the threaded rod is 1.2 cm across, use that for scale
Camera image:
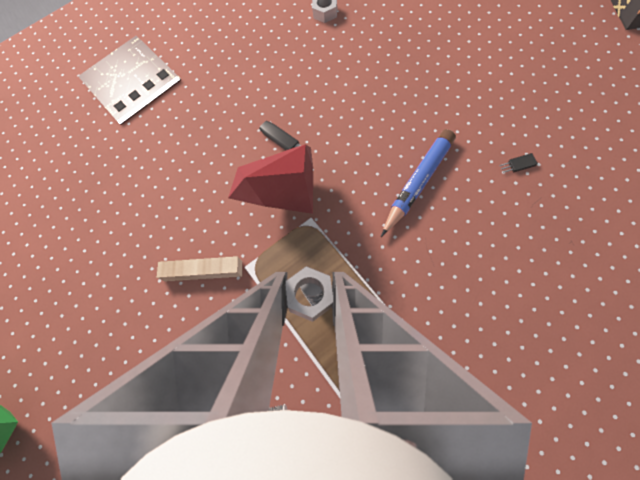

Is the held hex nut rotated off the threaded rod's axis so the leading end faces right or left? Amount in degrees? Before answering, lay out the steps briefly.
Leading end at (309,297)
10 mm back along its center line: (309,291)
If it were straight, that would be at (306,292)
The difference has a component of 2.3 px right
At about 2.35 px/mm, that's 2.3 / 2.35 = 1.0 mm
Its back end leans asin(1.0 / 10) = 6° that way, so its leading end points left
Final answer: left, 6°

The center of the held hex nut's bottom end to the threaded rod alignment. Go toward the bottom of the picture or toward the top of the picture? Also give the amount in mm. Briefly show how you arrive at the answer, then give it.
Leading end at (309,297), threaded rod at (312,284)
Gap along the axis ≈ 2.1 mm
Pushed straight on, it lands at (310,298)
Its miss has a component of 14.0 px toward the bottom of the picture
Scale that way ≈ 2.16 px/mm
Offset = 14.0 / 2.16 = 6.5 mm
Final answer: up, 6.5 mm

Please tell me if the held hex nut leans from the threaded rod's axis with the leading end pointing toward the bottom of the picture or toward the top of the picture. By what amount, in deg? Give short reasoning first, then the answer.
Leading end at (309,297)
10 mm back along its center line: (309,291)
If it were straight, that would be at (306,292)
The difference has a component of 0.6 px toward the top of the picture
At about 2.33 px/mm, that's 0.6 / 2.33 = 0.3 mm
Its back end leans asin(0.3 / 10) = 2° that way, so its leading end points toward the bottom of the picture
Final answer: down, 2°

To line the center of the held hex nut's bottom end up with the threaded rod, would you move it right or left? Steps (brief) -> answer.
Leading end at (309,297), threaded rod at (312,284)
Gap along the axis ≈ 2.1 mm
Pushed straight on, it lands at (310,298)
Its miss has a component of 2.4 px left
Scale that way ≈ 2.19 px/mm
Offset = 2.4 / 2.19 = 1.1 mm
Final answer: right
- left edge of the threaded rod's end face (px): (300,284)
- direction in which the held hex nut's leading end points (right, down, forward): [0.00, 0.37, 0.93]
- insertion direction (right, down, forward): [0.10, 0.34, 0.93]
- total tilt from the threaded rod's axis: 6°
